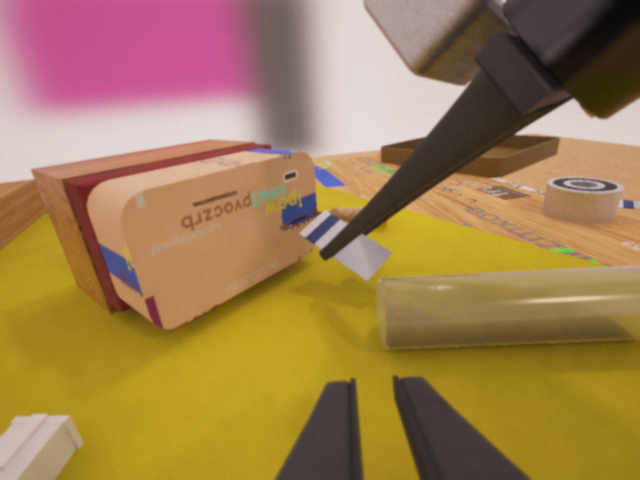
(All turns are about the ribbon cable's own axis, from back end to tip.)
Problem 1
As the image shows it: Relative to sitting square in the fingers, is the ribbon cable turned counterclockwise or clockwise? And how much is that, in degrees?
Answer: counterclockwise, 22 degrees
